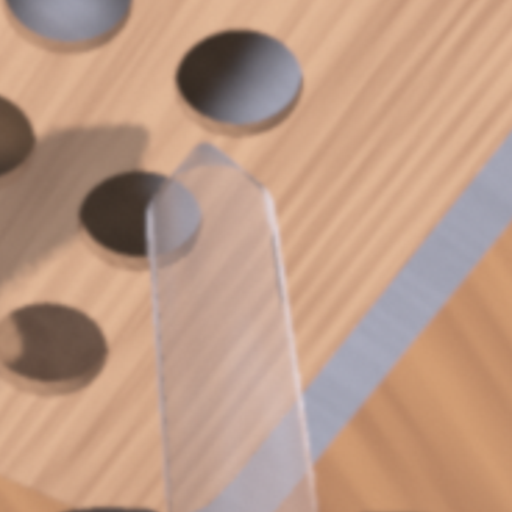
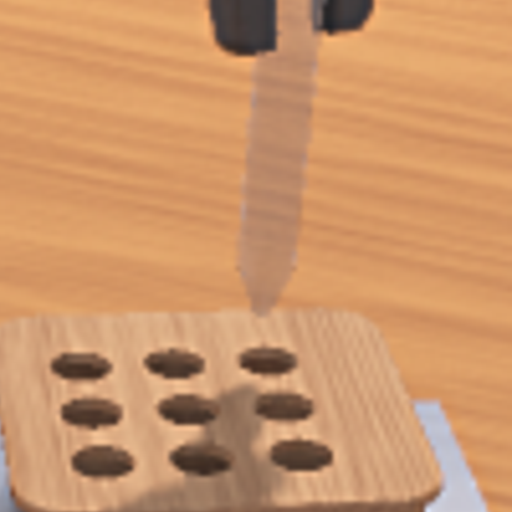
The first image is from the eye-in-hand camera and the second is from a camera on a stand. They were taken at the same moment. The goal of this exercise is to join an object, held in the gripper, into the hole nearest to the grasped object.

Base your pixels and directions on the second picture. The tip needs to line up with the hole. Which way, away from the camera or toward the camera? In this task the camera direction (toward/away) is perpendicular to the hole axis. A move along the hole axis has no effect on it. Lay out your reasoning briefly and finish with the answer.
The second picture: tip at (261, 315), hole at (267, 361)
The first picture: tip at (204, 155), hole at (238, 84)
Let g be the gap along the axis, d the offset away from the second picture's camera, and s the offset to the right in the second picture
s ≈ -1.5 mm
In the second picture it looks 6.5 mm out along the axis: 0.89 g + 0.45 d = 6.5
In the first picture it looks 4.9 mm out along the axis: 0.53 g - 0.6 d + 0.6 s = 4.9
Solving: g = 8.4 mm, d = -2.2 mm
Final answer: away
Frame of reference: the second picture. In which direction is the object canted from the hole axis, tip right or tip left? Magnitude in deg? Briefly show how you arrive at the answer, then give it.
Tip at (261, 315)
30 mm back along its center line: (280, 113)
If it were straight, that would be at (275, 115)
The difference has a component of 5.7 px right
At about 7.13 px/mm, that's 5.7 / 7.13 = 0.8 mm
Its rear end leans asin(0.8 / 30) = 2° that way, so its tip points left
Final answer: left, 2°
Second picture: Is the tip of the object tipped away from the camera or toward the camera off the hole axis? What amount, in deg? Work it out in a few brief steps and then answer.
Tip at (261, 315)
30 mm back along its center line: (280, 113)
If it were straight, that would be at (275, 115)
The difference has a component of 2.6 px away from the camera
At about 2.8 px/mm, that's 2.6 / 2.8 = 0.9 mm
Its rear end leans asin(0.9 / 30) = 2° that way, so its tip points toward the camera
Final answer: toward, 2°
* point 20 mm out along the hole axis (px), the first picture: (246, 244)
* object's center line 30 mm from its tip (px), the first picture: (233, 431)
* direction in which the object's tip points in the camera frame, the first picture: [-0.04, -0.53, 0.84]
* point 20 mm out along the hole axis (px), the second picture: (276, 235)
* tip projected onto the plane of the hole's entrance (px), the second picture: (257, 367)
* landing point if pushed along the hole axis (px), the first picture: (203, 91)
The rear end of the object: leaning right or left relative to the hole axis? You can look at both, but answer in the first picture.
right
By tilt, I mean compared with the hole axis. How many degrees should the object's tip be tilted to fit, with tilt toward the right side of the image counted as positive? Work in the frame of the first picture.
2°
